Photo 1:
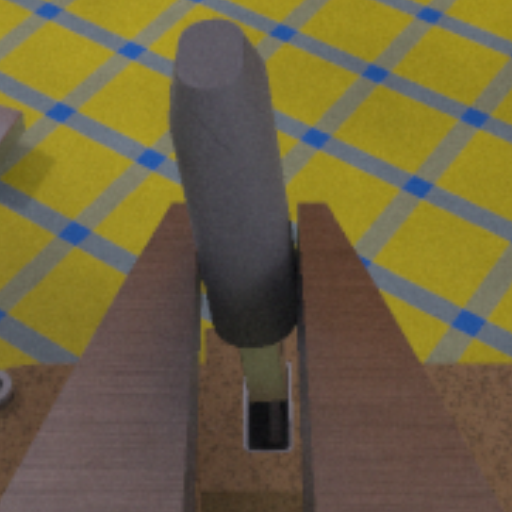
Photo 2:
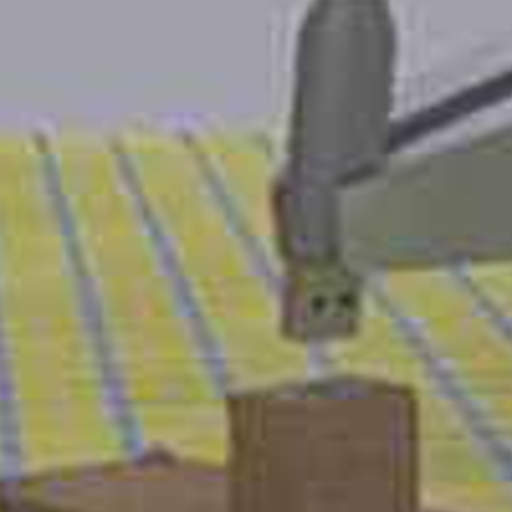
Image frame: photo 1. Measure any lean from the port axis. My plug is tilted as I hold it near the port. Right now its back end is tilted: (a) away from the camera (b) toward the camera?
b
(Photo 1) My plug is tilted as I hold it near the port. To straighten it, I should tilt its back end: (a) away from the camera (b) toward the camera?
a
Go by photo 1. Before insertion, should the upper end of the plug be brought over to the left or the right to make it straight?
right
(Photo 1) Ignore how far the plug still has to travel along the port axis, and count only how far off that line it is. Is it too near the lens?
No
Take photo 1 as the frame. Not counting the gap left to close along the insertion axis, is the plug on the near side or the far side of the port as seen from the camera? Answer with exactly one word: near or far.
far
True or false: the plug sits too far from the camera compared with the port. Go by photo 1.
True
